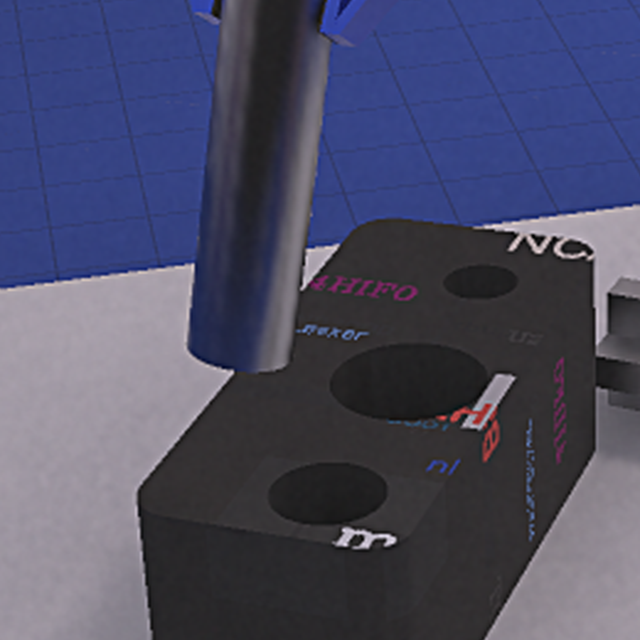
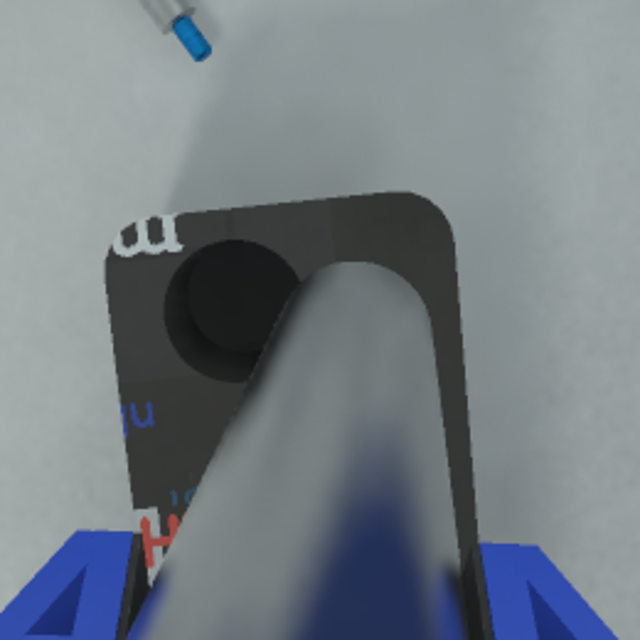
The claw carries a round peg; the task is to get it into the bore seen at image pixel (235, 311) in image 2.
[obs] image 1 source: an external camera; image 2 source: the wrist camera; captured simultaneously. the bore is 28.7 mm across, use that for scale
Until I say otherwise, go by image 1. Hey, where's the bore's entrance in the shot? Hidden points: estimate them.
(327, 493)

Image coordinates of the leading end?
(240, 349)

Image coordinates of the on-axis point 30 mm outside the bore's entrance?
(320, 382)

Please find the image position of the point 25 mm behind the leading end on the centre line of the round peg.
(251, 250)

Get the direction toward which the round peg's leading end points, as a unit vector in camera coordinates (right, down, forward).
[-0.12, 0.89, 0.44]

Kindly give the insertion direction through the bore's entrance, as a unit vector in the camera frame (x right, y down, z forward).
[0.06, 0.85, 0.52]

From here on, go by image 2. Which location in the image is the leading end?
(354, 337)

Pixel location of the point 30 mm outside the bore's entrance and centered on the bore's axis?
(225, 328)

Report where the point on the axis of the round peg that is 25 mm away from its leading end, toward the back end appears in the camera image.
(346, 387)

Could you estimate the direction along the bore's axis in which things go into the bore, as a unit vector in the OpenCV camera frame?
[0.01, -0.12, 0.99]

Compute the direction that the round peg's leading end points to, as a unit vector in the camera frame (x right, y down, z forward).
[0.12, -0.28, 0.95]

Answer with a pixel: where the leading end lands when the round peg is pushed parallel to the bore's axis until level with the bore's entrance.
(342, 316)

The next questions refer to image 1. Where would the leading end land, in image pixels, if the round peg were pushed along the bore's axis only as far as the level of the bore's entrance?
(250, 473)

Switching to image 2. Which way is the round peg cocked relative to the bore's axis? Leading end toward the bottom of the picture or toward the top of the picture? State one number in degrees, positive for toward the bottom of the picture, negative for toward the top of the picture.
-9

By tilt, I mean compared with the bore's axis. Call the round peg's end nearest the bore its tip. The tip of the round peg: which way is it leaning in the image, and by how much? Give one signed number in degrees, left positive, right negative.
-6°

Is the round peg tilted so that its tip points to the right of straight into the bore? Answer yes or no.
yes

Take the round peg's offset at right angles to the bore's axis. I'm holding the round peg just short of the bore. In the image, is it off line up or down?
down

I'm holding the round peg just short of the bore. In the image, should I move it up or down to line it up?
up
